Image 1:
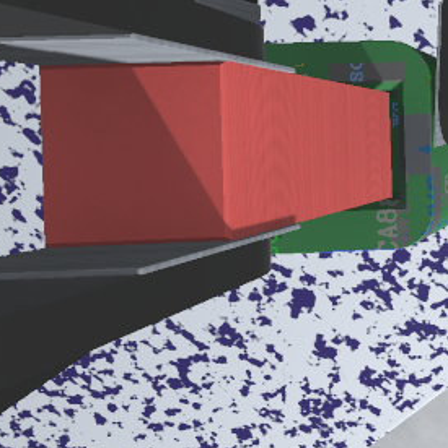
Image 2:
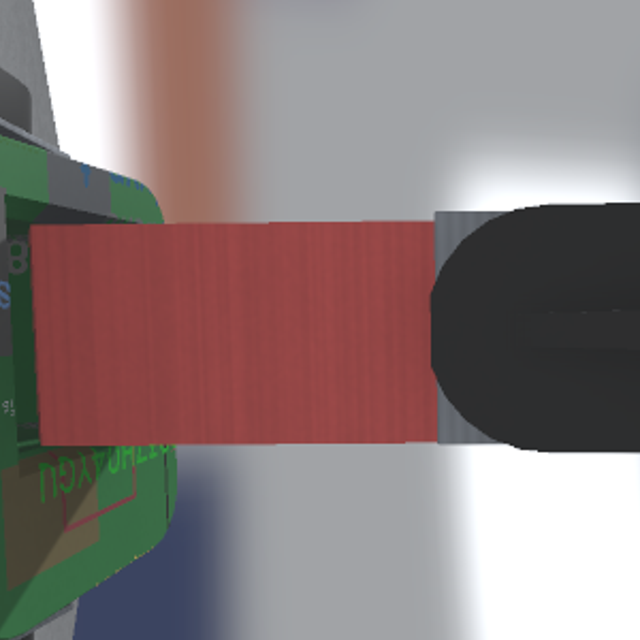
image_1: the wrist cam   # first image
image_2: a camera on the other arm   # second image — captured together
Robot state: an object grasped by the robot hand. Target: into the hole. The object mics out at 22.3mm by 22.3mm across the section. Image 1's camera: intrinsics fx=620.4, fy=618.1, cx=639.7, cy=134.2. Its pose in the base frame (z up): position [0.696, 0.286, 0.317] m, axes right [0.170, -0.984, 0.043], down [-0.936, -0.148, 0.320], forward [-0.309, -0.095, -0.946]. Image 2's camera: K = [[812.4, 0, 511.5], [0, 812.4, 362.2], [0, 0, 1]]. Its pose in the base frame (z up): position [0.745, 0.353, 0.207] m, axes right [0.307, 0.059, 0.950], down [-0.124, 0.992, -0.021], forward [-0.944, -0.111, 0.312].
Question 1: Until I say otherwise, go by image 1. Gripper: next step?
It's lined up and straight, so push it straight in.
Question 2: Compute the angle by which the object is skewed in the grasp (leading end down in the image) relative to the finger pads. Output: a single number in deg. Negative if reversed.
0.0
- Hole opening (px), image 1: [338, 146]
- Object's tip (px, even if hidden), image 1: [338, 146]
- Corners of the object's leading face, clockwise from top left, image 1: [286, 98], [387, 95], [390, 194], [289, 197]
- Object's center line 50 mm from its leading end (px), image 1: [172, 152]
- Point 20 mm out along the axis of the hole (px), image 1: [290, 148]
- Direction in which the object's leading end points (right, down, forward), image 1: [-0.04, 0.00, 1.00]
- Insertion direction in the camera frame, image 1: [-0.04, 0.00, 1.00]
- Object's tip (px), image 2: [89, 333]
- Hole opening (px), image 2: [87, 333]
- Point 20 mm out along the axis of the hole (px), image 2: [261, 331]
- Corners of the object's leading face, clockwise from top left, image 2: [28, 231], [129, 247], [136, 412], [39, 439]
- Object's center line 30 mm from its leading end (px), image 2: [349, 330]
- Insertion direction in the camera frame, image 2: [-1.00, 0.01, 0.01]
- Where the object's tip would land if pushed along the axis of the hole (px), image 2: [87, 333]
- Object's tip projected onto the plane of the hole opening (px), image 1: [338, 146]
